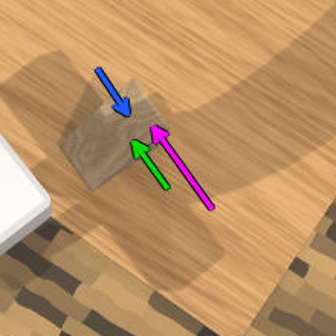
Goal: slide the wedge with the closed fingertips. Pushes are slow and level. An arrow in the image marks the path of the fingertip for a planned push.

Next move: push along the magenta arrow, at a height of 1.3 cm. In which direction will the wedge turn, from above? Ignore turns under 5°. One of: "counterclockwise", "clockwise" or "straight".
counterclockwise
